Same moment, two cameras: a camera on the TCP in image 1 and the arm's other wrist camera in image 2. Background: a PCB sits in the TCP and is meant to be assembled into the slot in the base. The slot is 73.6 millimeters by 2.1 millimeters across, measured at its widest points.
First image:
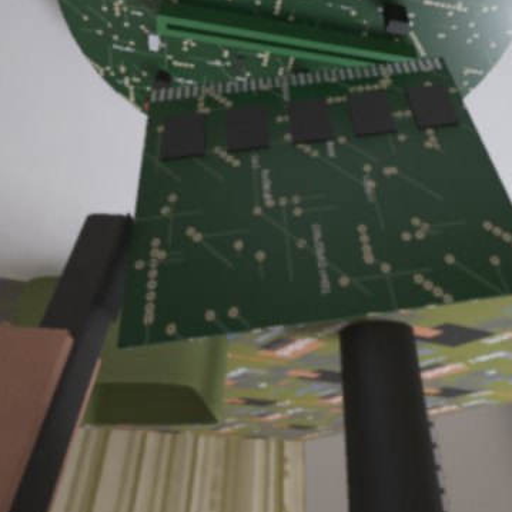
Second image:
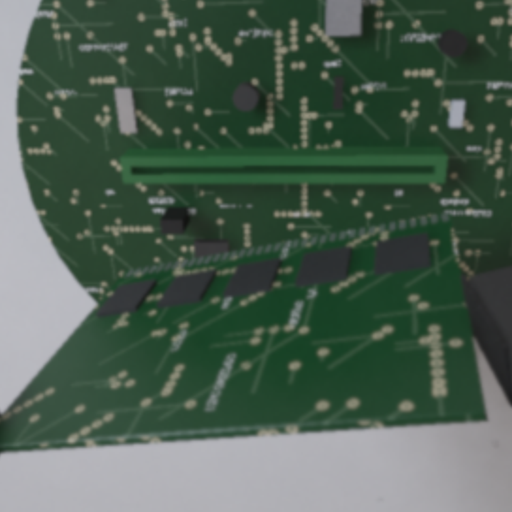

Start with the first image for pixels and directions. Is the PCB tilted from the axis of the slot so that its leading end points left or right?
Left

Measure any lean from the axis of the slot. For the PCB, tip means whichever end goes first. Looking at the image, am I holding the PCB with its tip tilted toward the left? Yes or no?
Yes

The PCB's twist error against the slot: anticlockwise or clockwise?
The twist error is anticlockwise.

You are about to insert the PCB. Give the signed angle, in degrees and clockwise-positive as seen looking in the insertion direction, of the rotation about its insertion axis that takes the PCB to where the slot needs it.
+15°

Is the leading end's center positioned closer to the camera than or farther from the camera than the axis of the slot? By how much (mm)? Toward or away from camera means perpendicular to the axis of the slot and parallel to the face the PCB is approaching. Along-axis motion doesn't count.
Closer, 9.7 mm

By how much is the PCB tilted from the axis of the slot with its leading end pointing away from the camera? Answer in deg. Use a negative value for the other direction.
-1
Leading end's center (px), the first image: (298,75)
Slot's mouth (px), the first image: (292,47)
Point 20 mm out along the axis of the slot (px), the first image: (291,96)
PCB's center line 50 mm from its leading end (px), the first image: (332,276)
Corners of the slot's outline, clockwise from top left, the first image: (169,23), (405,63), (402,68), (169,29)
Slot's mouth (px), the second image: (278,170)
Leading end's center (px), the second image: (273,246)
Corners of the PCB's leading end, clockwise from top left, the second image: (131,269), (441,213), (443,220), (134,275)
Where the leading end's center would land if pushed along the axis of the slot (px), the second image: (280,208)
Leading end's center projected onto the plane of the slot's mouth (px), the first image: (298,20)
